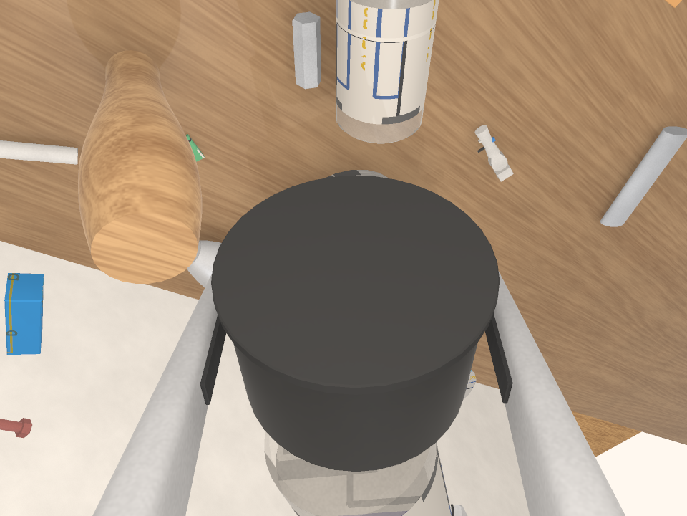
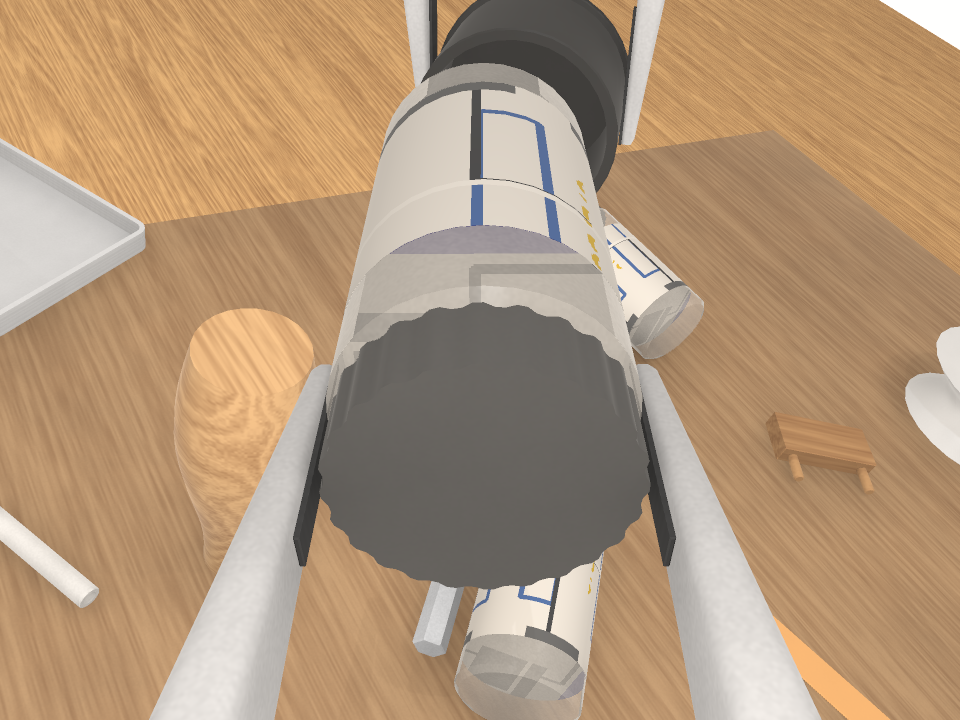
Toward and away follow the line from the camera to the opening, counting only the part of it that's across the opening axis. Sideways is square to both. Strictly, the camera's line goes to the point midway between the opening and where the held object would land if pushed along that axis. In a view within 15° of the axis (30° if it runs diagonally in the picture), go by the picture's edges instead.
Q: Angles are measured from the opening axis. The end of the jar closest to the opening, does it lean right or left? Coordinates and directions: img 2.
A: It leans left.
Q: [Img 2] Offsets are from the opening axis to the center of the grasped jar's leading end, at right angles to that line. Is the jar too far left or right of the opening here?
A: left
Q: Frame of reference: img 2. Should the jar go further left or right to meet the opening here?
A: right
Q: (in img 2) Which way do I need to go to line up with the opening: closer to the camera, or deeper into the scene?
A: Deeper into the scene.
